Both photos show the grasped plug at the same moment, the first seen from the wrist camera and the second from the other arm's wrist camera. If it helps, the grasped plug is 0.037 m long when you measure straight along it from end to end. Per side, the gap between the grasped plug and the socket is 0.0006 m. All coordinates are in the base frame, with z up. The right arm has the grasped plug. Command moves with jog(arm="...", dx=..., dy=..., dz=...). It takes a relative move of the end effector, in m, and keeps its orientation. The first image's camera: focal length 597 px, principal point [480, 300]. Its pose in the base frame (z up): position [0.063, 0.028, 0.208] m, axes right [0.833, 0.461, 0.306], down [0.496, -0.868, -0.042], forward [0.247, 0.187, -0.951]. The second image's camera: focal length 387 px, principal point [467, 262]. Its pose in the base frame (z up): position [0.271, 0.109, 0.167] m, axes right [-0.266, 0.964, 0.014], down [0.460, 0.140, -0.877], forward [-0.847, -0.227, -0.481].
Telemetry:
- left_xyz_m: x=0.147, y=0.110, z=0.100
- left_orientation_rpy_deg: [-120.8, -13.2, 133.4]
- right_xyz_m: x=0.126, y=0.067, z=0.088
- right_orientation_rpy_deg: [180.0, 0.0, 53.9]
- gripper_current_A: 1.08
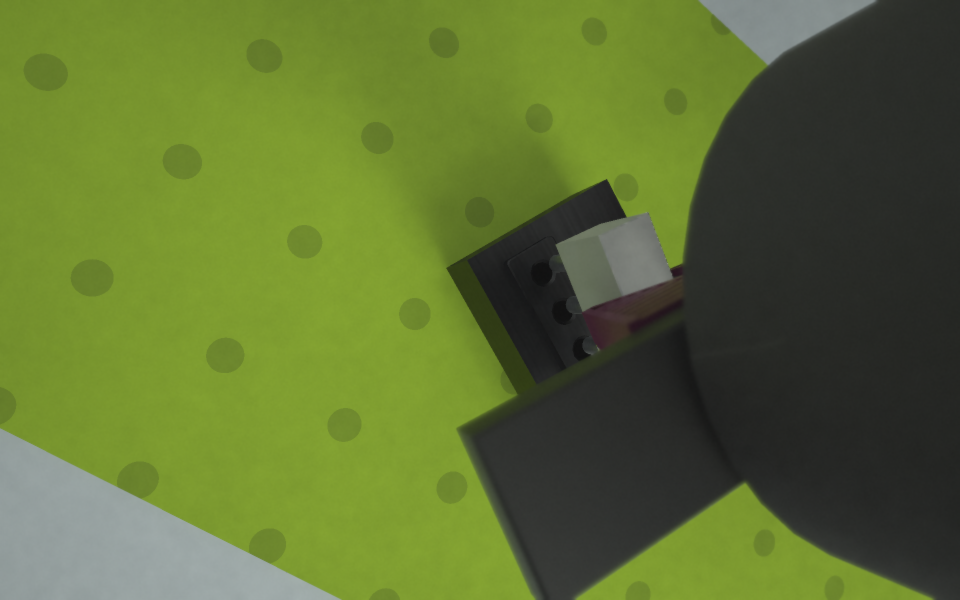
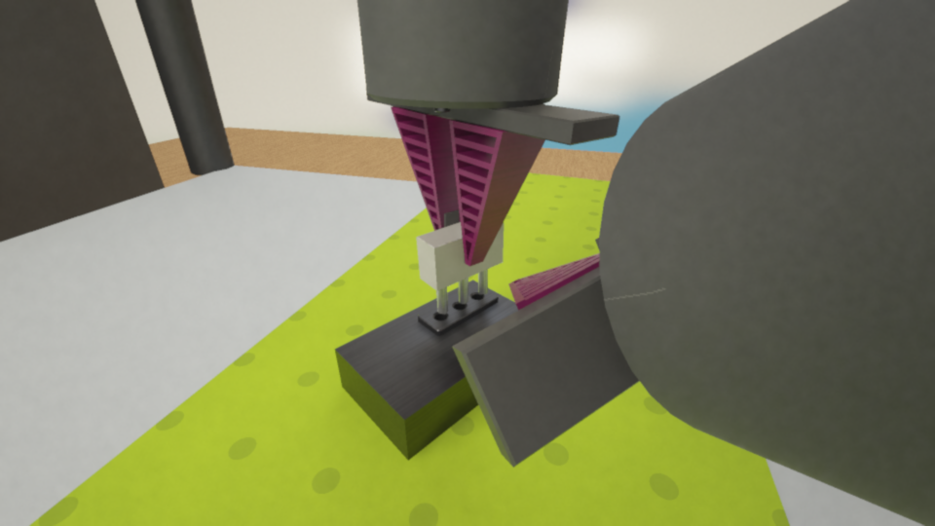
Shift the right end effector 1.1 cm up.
jog(arm="right", dx=0.000, dy=0.000, dz=0.011)
